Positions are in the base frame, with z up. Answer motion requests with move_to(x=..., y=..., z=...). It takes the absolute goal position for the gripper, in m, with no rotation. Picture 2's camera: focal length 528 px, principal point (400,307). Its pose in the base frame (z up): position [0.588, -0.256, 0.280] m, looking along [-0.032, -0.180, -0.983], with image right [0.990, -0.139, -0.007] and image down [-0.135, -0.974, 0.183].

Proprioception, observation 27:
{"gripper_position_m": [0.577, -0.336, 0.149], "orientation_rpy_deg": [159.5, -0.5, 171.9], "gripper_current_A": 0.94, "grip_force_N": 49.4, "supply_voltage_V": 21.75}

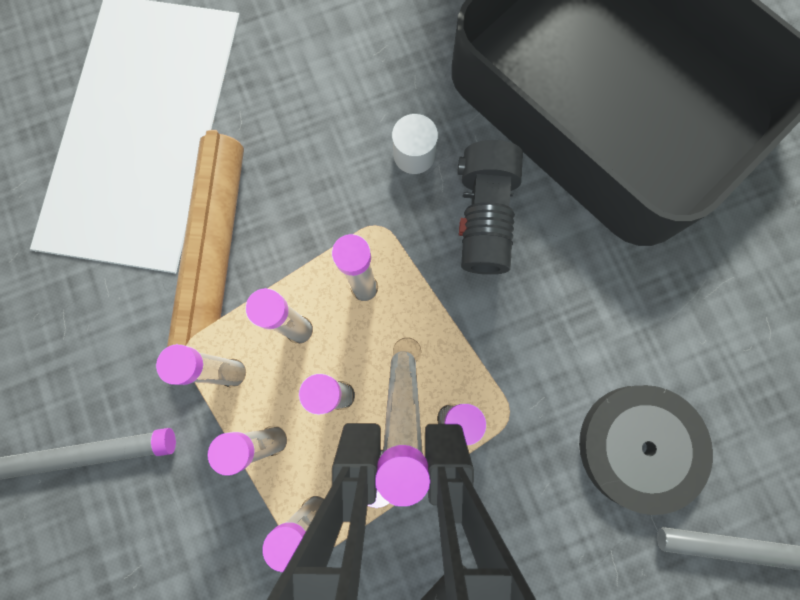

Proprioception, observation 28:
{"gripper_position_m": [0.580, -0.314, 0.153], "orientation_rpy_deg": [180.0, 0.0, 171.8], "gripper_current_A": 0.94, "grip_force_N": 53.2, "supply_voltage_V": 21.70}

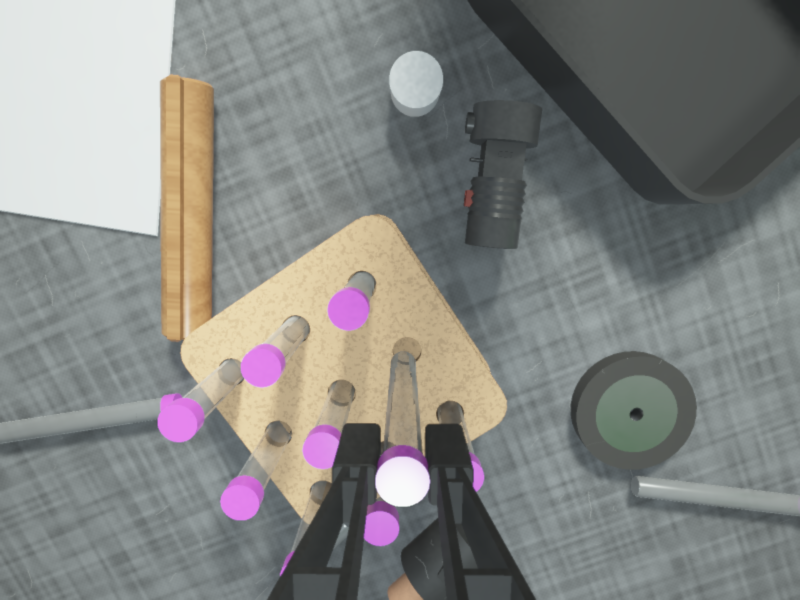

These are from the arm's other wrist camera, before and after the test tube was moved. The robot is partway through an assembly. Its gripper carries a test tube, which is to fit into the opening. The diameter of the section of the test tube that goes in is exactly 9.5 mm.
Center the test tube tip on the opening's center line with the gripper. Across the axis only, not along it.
move_to(x=0.582, y=-0.310, z=0.153)
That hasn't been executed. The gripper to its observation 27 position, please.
move_to(x=0.577, y=-0.336, z=0.149)
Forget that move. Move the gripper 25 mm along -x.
move_to(x=0.555, y=-0.314, z=0.153)
